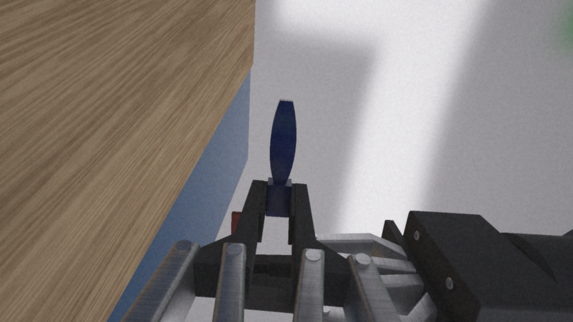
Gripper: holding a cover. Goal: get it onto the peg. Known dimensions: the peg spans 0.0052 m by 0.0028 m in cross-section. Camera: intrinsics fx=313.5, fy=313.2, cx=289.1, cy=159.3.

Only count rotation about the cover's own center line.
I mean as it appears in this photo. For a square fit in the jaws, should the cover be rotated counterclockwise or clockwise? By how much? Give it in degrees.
clockwise, 2 deg
